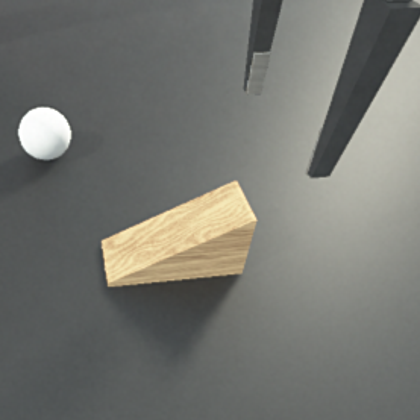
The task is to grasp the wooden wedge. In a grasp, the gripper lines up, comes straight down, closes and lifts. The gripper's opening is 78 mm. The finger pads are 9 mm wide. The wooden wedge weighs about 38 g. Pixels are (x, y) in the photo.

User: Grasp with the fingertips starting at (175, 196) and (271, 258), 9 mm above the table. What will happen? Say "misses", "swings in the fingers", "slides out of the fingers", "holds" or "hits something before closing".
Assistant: slides out of the fingers
